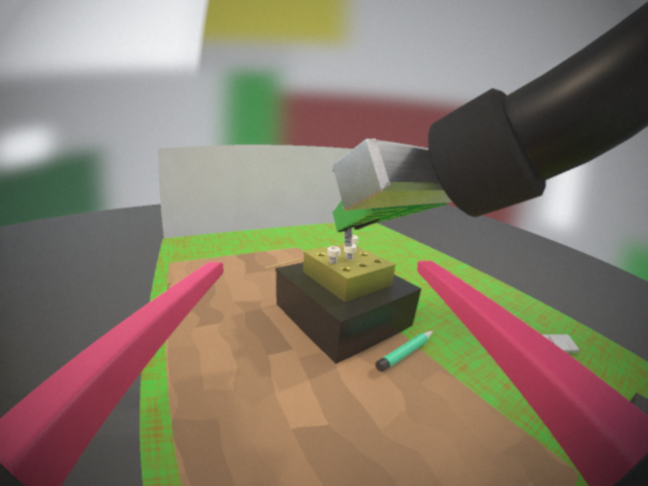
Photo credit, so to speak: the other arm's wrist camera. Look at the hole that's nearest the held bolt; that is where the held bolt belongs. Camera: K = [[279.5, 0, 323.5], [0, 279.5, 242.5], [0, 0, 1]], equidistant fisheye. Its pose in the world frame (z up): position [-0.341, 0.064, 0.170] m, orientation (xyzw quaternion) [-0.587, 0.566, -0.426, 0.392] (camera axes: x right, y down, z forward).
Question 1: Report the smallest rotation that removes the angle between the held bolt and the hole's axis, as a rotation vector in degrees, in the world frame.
[5, -8, 0]
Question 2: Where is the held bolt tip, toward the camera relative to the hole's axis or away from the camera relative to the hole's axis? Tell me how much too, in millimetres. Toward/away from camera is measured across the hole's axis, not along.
Unclear from this view: somewhere between 8.0 mm toward and 2.0 mm away. I'd look again from closer, or from another side.
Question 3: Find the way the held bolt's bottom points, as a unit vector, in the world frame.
[-0.13, -0.08, -0.99]
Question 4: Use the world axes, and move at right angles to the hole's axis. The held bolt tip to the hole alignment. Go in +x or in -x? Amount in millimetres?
Unclear from this view: probably between 6.0 mm -x and 4.0 mm +x. I'd look again from closer, or from another side.
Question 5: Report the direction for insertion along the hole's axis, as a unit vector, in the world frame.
[0.00, 0.00, -1.00]
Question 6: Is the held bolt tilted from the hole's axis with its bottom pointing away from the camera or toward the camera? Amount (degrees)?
Can't tell exactly from this view: probably between 34 deg toward and 2 deg toward. A closer look or another angle would help.
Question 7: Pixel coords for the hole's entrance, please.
[346, 269]
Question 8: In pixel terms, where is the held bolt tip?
[348, 246]
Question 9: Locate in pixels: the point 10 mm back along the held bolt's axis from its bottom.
[348, 235]
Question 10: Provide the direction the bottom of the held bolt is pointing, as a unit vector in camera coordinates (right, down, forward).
[0.03, 0.98, 0.20]
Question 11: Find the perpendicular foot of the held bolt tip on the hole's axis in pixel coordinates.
[348, 246]
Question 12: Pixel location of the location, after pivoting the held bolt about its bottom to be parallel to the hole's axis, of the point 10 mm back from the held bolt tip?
[349, 235]
